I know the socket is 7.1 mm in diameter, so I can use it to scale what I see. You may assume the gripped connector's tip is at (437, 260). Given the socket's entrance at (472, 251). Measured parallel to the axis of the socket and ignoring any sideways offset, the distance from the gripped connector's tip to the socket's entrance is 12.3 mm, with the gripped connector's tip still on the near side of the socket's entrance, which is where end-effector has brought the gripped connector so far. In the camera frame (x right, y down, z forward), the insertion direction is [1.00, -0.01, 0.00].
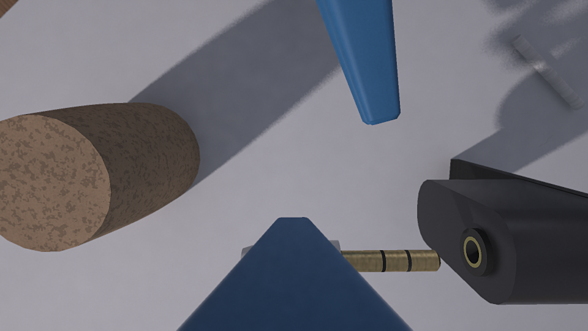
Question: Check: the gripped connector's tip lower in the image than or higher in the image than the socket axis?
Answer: lower
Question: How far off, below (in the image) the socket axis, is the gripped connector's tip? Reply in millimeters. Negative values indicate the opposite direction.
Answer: +2.4
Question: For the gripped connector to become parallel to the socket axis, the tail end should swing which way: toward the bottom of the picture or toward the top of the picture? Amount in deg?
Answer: 0.0°
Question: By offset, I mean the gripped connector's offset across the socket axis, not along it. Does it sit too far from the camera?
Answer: No.
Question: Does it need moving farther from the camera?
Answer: Yes.
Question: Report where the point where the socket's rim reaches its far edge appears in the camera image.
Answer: (466, 252)
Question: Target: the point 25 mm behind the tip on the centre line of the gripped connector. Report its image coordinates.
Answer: (355, 261)
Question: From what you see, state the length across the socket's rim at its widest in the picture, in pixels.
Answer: 24 px
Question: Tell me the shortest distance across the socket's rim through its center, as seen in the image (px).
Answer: 12 px
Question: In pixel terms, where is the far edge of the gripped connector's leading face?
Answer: (434, 260)
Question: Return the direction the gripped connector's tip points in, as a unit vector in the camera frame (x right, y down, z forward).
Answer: [1.00, -0.01, 0.00]
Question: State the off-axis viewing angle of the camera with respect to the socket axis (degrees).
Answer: 60.6°
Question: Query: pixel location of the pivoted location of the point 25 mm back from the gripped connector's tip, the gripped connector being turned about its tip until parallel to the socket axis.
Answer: (355, 261)
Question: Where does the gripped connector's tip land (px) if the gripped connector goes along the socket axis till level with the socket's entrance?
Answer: (477, 260)
